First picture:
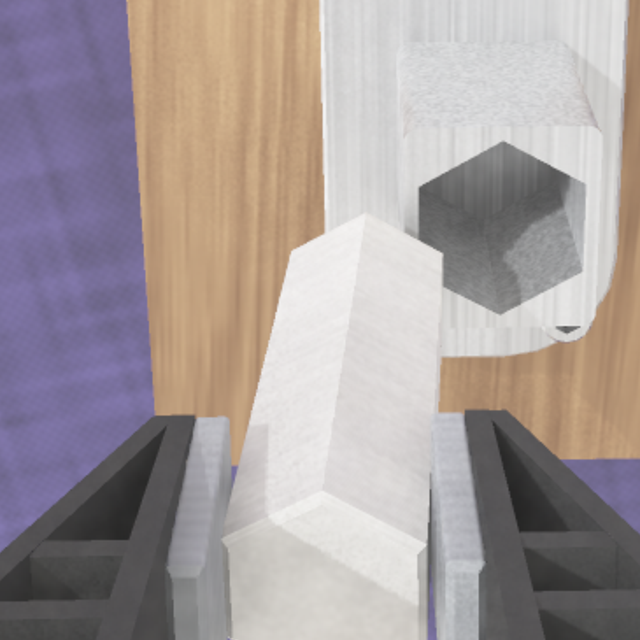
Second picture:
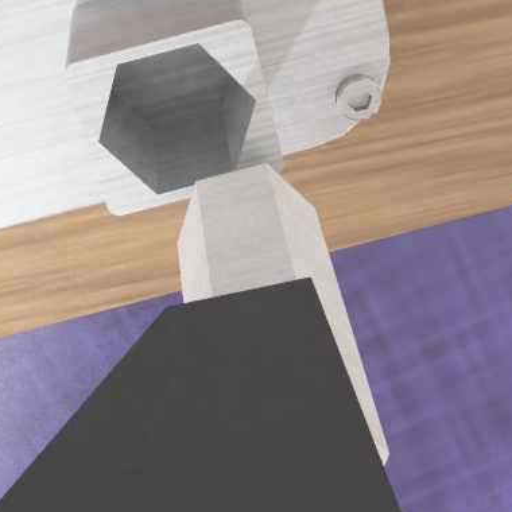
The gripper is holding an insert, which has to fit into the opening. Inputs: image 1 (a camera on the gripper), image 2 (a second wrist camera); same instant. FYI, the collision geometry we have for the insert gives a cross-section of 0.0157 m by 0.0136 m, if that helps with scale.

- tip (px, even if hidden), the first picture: [367, 288]
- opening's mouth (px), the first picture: [501, 229]
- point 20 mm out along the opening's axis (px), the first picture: [522, 335]
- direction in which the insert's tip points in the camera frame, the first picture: [0.06, -0.36, 0.93]
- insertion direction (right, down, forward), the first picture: [-0.01, -0.36, 0.93]
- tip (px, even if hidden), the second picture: [245, 223]
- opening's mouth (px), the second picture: [177, 121]
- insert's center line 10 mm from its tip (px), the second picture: [254, 268]
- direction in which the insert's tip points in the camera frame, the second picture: [-0.11, -0.56, 0.82]
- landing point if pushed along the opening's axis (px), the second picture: [243, 212]
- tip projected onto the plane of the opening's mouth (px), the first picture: [367, 274]
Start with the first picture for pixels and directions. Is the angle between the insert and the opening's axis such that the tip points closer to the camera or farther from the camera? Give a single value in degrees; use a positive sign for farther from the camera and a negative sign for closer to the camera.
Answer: 1
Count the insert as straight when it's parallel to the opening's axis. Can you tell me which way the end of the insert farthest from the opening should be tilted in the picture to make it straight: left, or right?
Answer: Right
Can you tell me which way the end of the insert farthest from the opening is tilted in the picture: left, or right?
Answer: Left
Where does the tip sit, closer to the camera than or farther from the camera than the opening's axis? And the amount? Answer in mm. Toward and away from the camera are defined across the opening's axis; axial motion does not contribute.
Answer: farther, 3.1 mm
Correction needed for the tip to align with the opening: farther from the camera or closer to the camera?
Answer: closer
